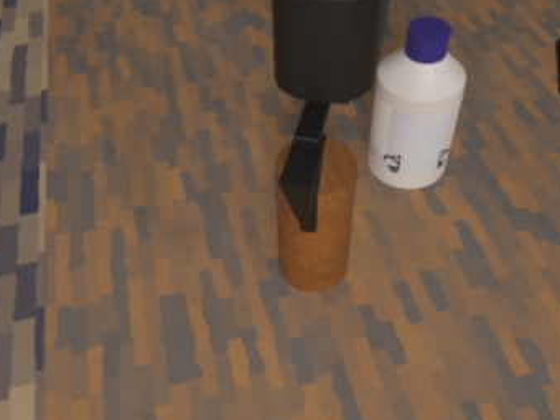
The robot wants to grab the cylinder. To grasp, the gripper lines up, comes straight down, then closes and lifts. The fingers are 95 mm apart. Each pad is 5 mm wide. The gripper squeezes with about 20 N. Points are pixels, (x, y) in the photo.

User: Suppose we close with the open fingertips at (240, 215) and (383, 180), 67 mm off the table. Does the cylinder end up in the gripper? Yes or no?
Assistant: Yes
